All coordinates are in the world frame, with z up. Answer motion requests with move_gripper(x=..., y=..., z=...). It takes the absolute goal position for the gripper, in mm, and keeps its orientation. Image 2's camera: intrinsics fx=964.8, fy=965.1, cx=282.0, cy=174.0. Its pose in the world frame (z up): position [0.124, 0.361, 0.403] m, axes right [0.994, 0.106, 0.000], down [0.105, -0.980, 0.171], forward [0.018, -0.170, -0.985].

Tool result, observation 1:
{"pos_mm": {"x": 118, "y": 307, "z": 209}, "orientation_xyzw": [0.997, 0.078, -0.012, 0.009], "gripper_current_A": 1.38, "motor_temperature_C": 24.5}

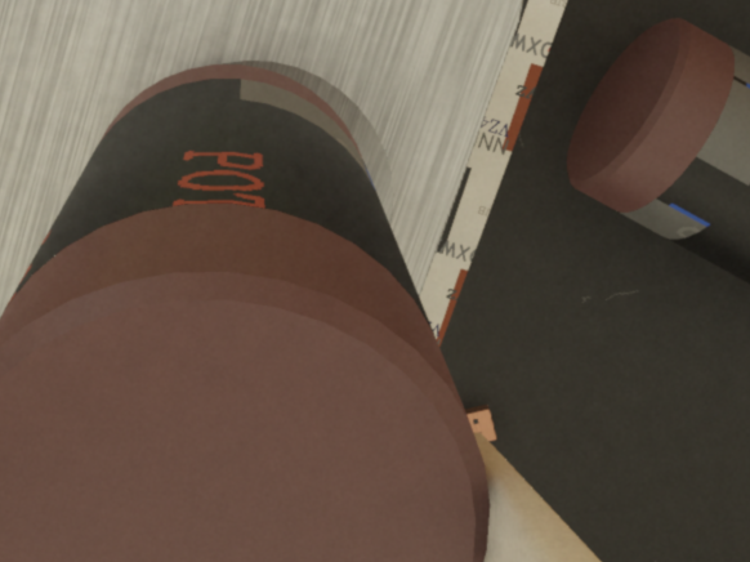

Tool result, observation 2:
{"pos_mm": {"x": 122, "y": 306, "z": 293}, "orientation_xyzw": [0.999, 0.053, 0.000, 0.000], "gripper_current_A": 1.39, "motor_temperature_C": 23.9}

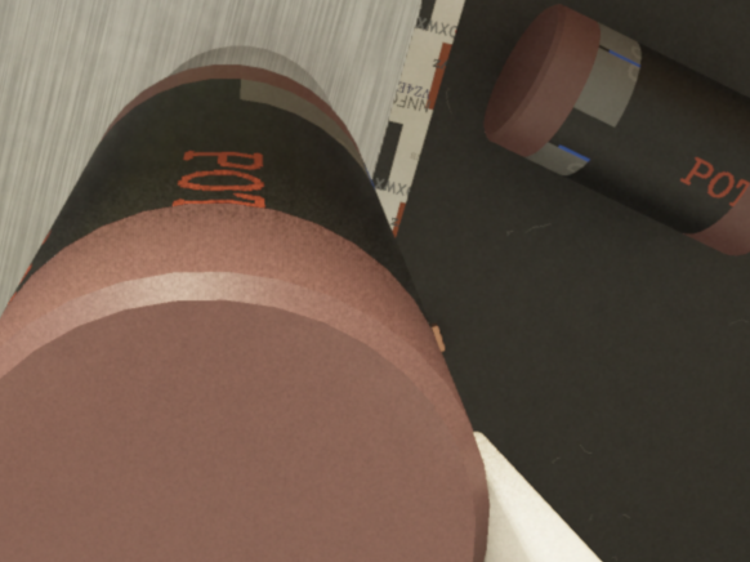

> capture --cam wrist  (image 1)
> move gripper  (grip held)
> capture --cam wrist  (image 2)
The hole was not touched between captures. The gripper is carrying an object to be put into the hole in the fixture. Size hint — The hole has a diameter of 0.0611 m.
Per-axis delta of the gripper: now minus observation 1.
{"x": 4, "y": -1, "z": 84}

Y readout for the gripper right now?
306 mm

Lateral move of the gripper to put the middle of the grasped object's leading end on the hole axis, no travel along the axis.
move_gripper(x=121, y=305, z=293)

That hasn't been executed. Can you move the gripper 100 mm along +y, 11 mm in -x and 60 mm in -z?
move_gripper(x=111, y=406, z=233)
